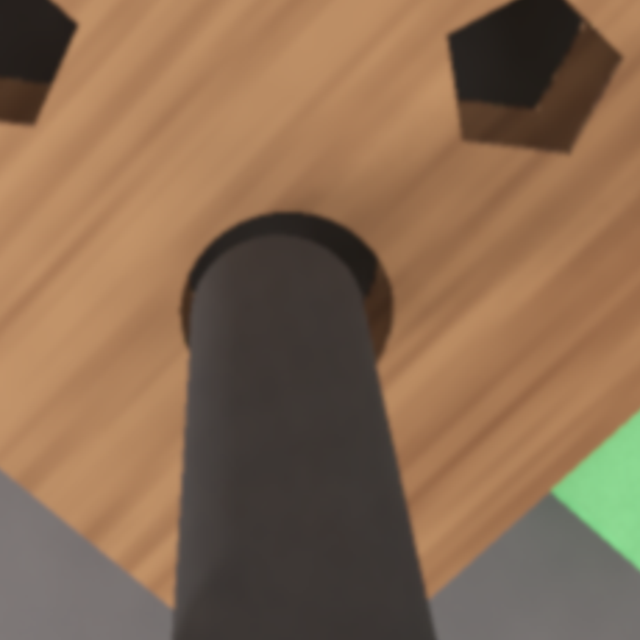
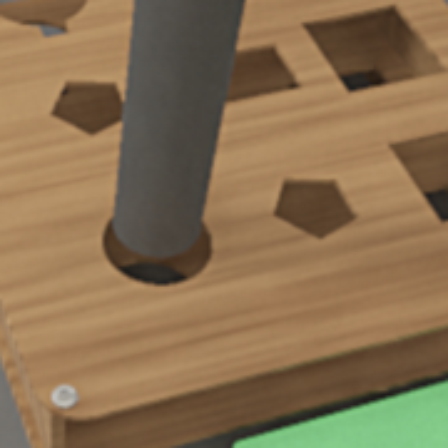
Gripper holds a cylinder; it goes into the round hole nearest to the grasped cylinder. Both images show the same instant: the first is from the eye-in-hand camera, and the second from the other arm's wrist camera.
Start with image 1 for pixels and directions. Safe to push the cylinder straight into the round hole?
Yes. It's lined up and straight, so guide it straight in.
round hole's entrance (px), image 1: x=287, y=313
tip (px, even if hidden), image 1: x=277, y=311
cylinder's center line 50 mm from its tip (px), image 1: x=292, y=508
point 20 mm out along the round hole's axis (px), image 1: x=293, y=379
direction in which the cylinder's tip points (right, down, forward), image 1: [0.00, -0.35, 0.94]
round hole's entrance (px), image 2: x=157, y=242
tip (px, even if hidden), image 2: x=155, y=229
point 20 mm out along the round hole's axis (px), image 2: x=166, y=180
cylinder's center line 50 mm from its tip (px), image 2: x=181, y=52
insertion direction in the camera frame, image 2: [-0.01, 0.57, 0.82]
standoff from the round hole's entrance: 2.6 mm
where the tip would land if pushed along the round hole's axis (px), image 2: x=154, y=236
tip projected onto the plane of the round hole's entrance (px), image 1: x=276, y=304
